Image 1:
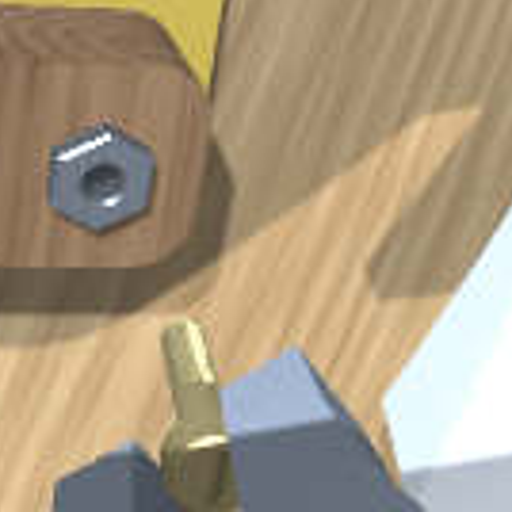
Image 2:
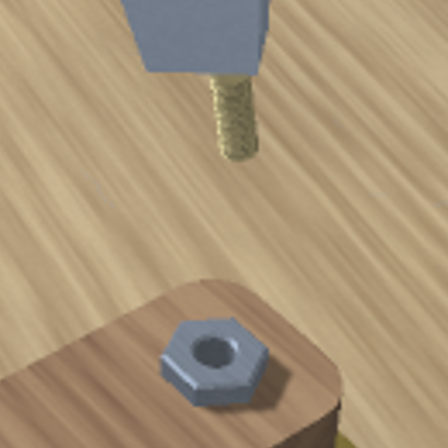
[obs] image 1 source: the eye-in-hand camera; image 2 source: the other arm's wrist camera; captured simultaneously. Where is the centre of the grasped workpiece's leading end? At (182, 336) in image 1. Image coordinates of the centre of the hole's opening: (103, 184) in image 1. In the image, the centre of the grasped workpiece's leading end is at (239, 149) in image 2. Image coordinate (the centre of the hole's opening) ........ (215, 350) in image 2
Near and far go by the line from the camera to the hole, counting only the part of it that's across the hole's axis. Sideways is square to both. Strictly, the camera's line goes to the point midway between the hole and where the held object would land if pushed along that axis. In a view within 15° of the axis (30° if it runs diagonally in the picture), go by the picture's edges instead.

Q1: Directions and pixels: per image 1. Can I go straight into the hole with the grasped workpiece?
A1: Not yet. Swing the grasped workpiece's rear end 5° right and 7° away from the camera, pivoting on its leading end. Move the grasped workpiece 1.1 mm left and 0.6 mm towards the camera. Then push it straight in.
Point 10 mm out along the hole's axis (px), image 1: (123, 233)
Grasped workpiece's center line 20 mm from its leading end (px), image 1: (214, 468)
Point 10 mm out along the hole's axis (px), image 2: (220, 284)
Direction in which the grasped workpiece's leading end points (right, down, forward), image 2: [0.16, 0.76, 0.63]
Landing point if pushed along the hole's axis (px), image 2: (224, 345)
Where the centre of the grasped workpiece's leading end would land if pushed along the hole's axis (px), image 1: (115, 185)
